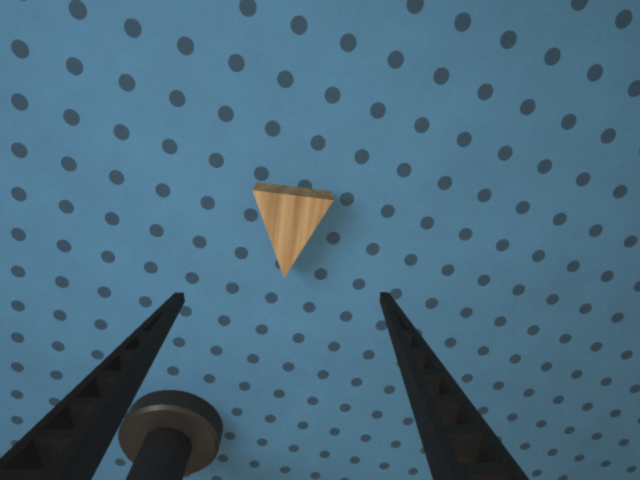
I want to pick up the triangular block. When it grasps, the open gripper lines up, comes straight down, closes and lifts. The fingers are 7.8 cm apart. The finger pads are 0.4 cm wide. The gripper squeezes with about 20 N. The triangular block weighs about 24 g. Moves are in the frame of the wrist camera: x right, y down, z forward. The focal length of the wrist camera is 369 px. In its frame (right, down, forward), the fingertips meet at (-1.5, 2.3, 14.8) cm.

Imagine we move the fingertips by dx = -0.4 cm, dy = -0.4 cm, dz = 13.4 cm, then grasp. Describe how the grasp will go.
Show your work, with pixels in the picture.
Open fingertips: (243, 263) and (345, 264)
Their height above the table: 0.8 cm
Way in: clear.
The fingers overlap it by 1.5 cm from their tips.
Width at the pads: 0.4 cm
Once gripped, the pads press on it about 25° from head-on.
Weight: about 24 g
Center of mass: (290, 218), 3.8 cm horizontally from the middle of where it's gripped
The pads can hold that.
Answer: It's held firmly, and lifts cleanly.

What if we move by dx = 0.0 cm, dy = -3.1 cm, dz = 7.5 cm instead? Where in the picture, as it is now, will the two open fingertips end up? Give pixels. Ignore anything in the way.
(230, 225) and (359, 226)

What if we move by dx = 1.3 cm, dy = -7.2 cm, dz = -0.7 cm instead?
(212, 110) and (416, 113)
